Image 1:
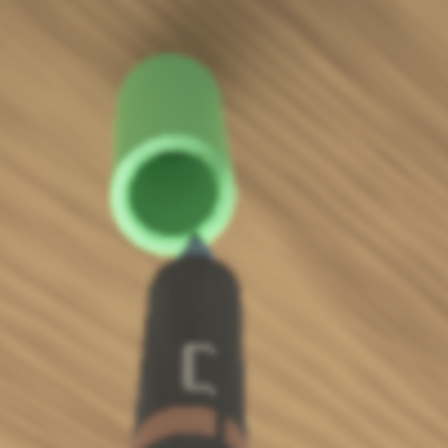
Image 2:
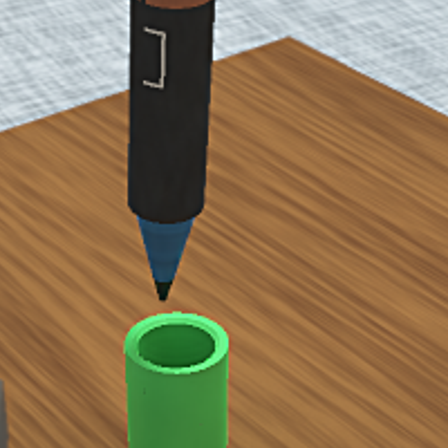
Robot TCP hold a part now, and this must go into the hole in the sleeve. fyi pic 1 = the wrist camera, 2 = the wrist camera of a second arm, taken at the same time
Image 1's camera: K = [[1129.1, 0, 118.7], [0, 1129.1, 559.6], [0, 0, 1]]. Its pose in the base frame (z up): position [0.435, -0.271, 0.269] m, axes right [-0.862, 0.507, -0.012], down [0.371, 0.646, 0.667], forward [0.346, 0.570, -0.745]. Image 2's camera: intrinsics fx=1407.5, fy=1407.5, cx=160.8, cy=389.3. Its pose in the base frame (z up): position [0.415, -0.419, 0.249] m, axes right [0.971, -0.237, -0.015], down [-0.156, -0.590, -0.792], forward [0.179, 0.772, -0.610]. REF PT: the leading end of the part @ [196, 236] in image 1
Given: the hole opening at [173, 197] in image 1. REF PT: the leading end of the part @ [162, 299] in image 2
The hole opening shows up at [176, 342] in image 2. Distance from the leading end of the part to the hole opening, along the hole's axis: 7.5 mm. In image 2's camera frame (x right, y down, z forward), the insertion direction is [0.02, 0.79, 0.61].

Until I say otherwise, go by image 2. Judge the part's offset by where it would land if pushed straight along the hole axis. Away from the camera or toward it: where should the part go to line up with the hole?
Toward it

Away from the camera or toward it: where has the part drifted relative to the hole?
Away from it

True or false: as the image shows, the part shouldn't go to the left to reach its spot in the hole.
True

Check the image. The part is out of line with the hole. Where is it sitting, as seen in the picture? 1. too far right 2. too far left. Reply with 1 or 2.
2

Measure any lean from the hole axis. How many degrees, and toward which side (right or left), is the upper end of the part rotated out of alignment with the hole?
2° to the right

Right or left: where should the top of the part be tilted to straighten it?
left

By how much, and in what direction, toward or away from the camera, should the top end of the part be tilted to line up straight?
3° away from the camera

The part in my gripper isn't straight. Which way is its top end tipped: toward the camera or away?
Toward the camera.

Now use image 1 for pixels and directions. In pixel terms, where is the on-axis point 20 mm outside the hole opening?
[176, 251]

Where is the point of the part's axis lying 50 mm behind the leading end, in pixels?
[191, 391]

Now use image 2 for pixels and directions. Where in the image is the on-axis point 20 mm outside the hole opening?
[175, 257]

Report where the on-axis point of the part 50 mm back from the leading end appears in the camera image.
[170, 72]

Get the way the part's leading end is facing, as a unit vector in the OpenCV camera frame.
[-0.03, 0.76, 0.65]

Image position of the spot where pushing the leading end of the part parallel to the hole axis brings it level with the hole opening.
[163, 329]

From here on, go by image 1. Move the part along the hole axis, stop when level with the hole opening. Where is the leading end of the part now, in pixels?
[194, 216]

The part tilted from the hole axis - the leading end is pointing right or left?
right

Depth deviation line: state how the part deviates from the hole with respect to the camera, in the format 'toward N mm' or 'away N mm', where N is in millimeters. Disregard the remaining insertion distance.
away 3.9 mm
